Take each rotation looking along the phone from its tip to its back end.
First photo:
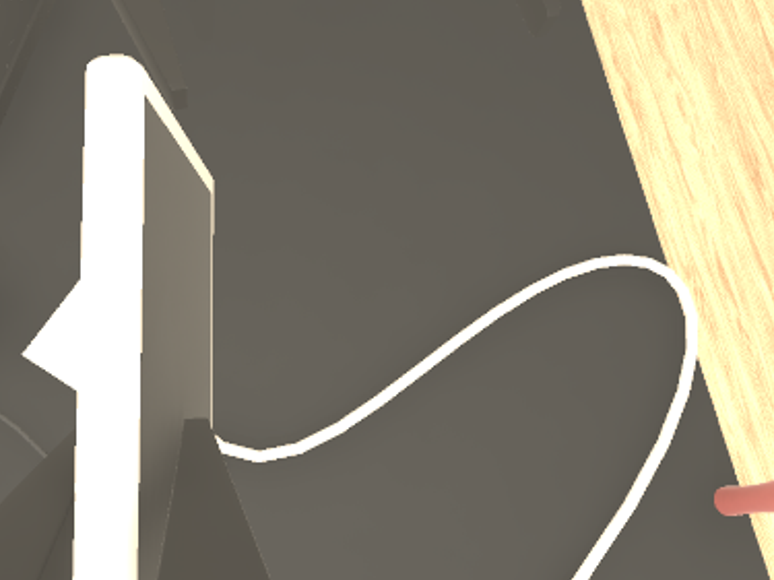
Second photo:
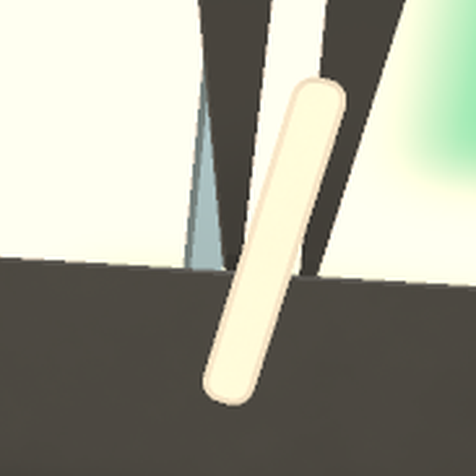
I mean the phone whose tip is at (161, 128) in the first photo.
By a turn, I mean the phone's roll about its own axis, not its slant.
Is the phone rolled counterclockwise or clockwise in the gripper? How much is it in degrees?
clockwise, 10.7°
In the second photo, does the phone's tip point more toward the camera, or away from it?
toward
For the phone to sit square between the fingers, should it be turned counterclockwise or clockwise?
counterclockwise
